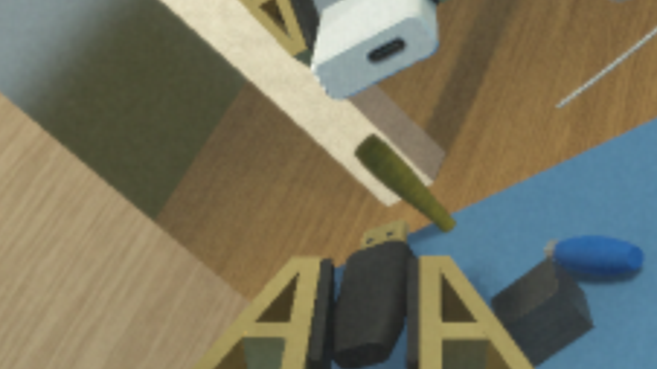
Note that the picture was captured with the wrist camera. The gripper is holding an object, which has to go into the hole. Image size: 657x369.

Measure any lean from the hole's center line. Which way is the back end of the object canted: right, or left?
It's canted left.

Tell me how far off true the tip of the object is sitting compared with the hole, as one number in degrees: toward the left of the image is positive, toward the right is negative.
-6°

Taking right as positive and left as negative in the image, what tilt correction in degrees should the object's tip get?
-6°

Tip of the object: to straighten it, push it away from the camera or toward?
Away

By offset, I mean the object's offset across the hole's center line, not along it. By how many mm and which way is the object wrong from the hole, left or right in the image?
1 mm right

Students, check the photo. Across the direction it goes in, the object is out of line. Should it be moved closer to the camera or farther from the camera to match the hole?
Closer

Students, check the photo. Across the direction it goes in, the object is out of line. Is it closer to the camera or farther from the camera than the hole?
Farther

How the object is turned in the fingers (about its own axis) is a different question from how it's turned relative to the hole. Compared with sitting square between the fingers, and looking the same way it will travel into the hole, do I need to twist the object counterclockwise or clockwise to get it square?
clockwise

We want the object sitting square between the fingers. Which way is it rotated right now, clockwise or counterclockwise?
Right now it's rotated counterclockwise, by 27°.

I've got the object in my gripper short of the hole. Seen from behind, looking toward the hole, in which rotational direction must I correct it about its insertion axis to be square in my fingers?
Clockwise
